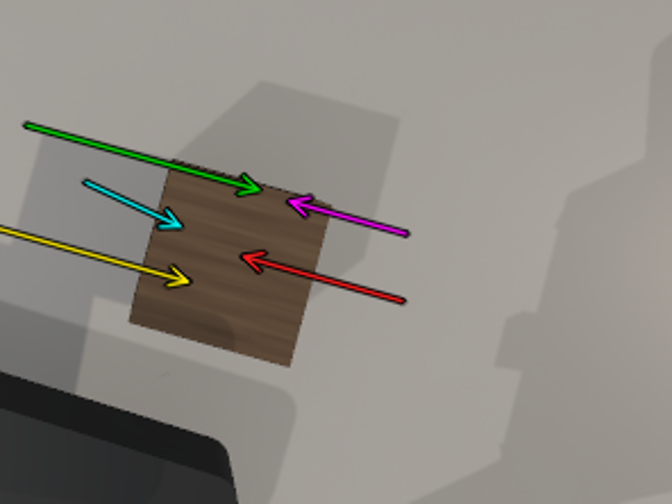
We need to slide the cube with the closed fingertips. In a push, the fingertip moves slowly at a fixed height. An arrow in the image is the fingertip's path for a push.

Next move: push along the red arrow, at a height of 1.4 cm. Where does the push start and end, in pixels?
From (402, 301) to (244, 256)

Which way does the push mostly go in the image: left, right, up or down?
left

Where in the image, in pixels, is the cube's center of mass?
(225, 253)

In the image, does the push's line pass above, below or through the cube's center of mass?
Through it

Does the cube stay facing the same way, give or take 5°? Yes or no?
Yes
